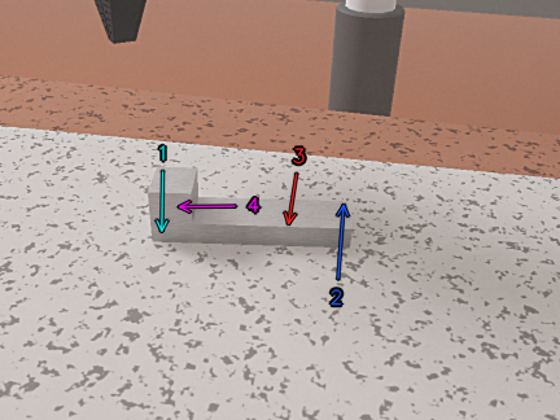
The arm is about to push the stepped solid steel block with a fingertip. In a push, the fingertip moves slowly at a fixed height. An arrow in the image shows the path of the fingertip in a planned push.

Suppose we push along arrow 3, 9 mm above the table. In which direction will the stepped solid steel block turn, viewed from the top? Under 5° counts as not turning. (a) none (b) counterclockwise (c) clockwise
c
